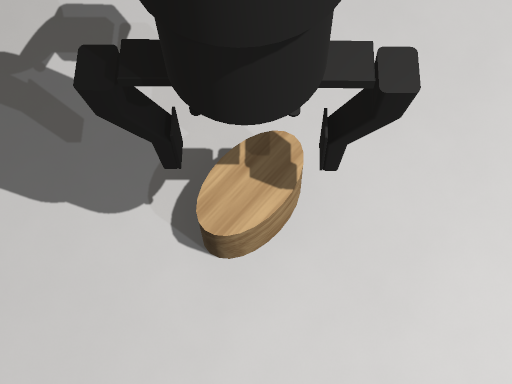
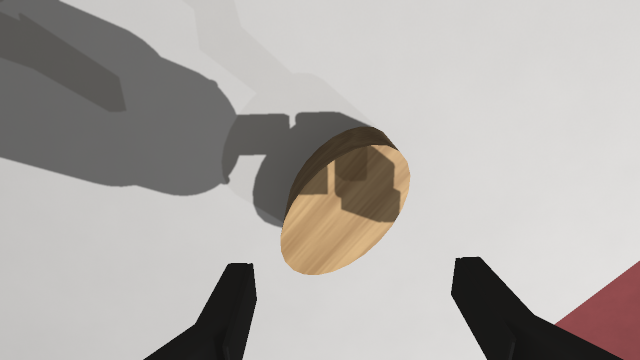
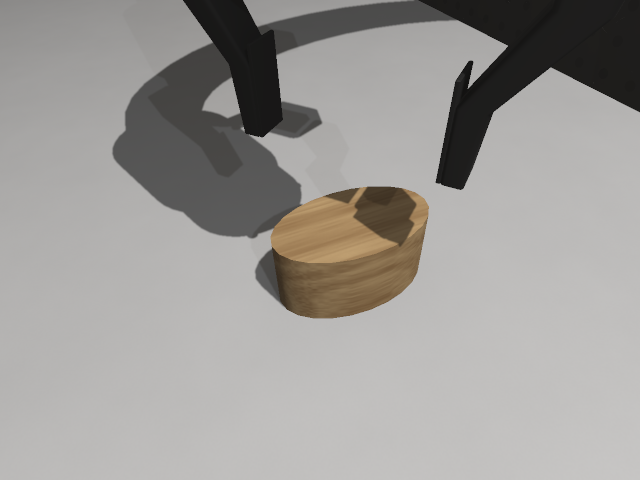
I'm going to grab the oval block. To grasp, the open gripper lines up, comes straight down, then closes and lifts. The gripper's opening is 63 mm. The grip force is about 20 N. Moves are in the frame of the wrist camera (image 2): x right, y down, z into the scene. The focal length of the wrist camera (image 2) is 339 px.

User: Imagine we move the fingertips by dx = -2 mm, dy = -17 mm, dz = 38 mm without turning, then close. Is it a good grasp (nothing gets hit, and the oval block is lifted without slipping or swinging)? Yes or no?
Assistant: Yes

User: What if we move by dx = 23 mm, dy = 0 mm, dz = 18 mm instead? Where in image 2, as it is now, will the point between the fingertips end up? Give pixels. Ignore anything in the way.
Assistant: (410, 264)

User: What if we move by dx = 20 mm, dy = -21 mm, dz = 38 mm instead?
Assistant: (392, 203)

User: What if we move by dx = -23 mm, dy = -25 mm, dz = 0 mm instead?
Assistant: (282, 200)

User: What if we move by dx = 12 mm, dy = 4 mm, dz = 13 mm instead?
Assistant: (384, 278)
